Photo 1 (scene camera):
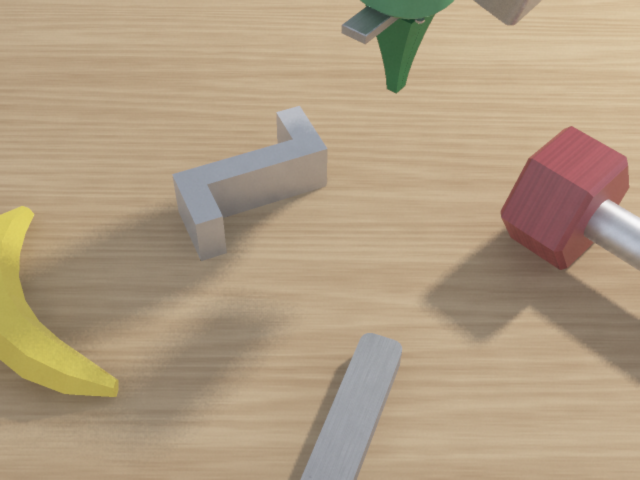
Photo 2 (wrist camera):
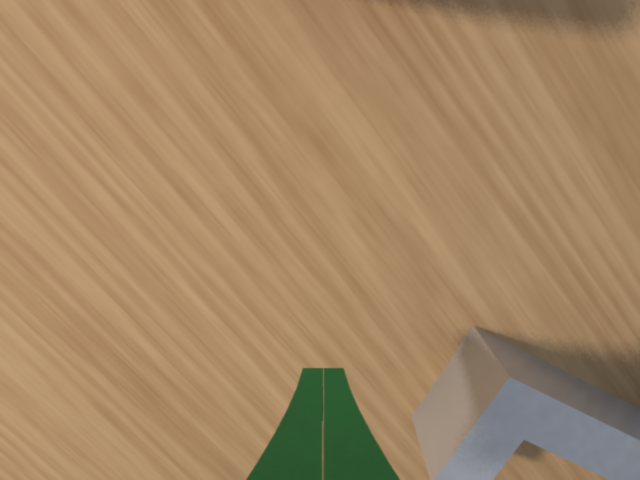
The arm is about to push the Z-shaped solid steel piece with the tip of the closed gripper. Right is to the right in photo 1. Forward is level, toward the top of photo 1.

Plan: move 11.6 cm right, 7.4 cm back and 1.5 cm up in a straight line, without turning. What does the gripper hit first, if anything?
The dumbbell
